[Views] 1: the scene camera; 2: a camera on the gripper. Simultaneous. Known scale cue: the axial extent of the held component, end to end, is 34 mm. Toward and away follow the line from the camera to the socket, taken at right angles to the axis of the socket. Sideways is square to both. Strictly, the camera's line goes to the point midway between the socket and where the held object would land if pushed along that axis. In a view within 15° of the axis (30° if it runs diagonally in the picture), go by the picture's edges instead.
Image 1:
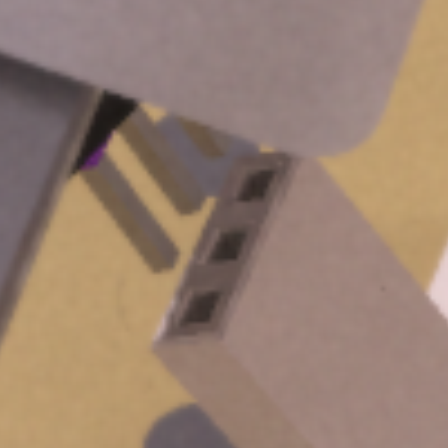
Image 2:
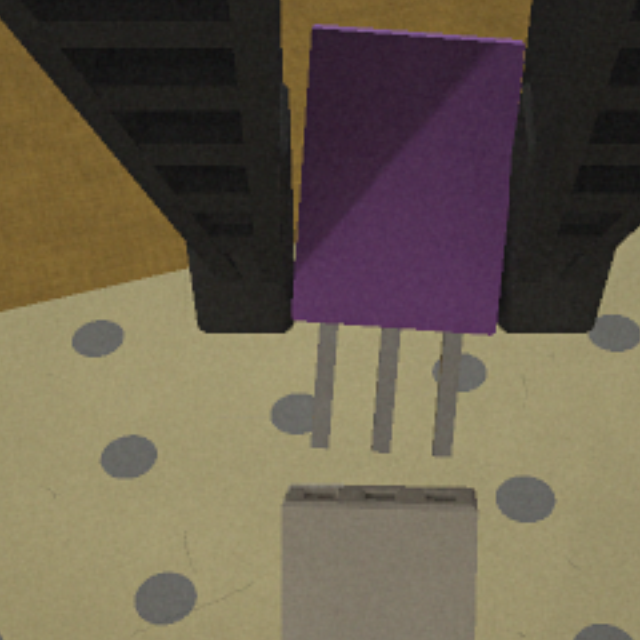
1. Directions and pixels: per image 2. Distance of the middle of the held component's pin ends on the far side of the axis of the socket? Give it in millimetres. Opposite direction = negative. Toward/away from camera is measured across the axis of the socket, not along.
0.0
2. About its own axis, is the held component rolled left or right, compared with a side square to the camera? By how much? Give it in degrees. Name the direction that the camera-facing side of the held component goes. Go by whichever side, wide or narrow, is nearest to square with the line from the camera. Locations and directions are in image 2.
right, 3°
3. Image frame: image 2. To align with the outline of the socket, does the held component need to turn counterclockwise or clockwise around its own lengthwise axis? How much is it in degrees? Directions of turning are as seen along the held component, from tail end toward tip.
clockwise, 4°
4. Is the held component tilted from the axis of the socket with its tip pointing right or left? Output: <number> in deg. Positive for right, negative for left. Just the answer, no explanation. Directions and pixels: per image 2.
-4
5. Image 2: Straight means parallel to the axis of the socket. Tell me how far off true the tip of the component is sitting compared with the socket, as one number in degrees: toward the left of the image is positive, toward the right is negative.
4°
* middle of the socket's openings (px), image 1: [225, 243]
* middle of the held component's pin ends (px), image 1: [193, 205]
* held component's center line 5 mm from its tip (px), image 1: [153, 150]
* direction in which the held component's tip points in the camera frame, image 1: [0.52, 0.65, 0.55]
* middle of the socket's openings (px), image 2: [380, 494]
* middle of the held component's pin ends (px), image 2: [380, 450]
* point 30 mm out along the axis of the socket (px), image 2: [383, 129]
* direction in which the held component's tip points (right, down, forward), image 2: [-0.07, 0.98, 0.21]
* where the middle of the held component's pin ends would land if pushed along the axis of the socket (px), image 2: [380, 493]
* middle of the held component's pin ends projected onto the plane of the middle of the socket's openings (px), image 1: [225, 243]
